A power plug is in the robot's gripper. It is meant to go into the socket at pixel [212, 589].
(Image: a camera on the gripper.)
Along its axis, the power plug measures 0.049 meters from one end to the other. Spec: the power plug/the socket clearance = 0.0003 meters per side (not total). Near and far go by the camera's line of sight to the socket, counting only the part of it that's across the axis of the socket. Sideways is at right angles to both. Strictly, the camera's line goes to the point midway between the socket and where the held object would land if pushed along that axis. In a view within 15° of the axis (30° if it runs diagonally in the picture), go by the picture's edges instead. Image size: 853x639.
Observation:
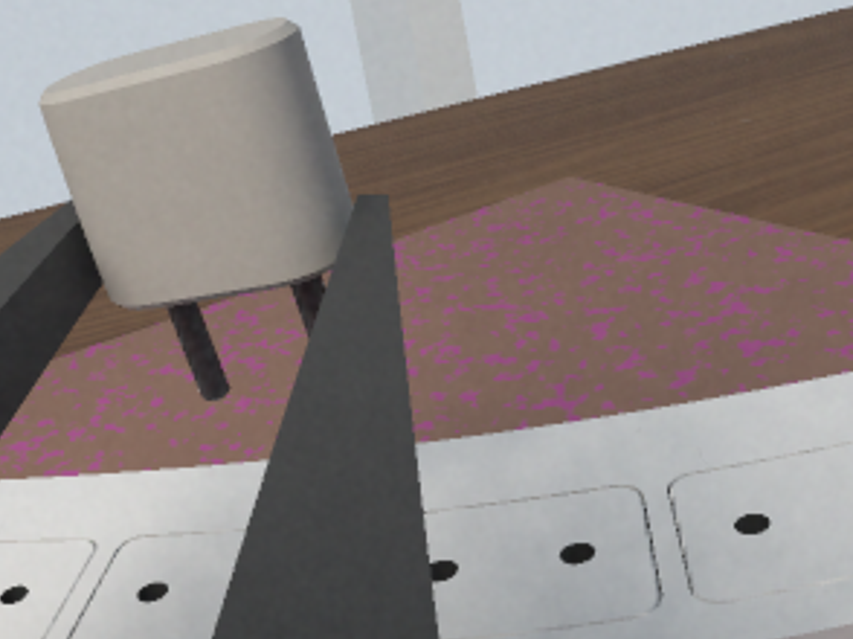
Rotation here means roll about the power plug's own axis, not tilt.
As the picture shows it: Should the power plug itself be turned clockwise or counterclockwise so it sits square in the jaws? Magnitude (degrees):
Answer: 5 deg counterclockwise
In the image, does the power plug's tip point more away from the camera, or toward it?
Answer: away
